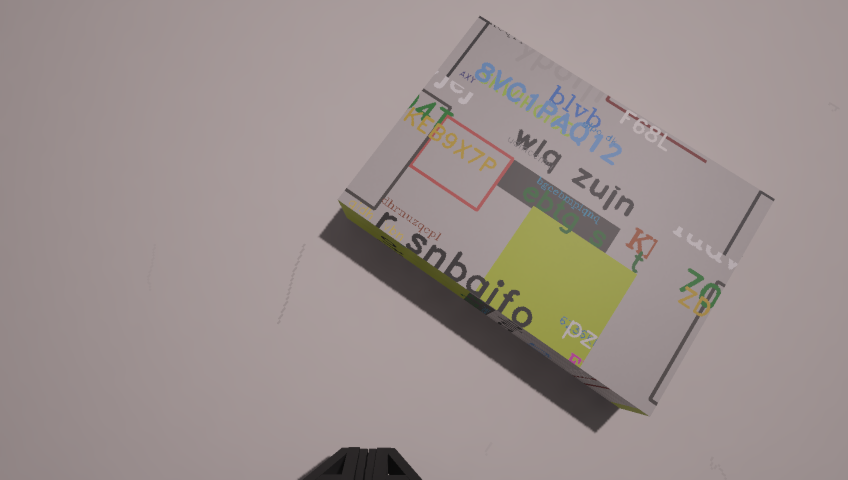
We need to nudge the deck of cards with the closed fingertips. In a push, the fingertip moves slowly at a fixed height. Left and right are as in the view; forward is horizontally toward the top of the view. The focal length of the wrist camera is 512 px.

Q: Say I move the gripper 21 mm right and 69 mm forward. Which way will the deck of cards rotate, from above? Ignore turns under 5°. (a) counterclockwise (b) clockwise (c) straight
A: b
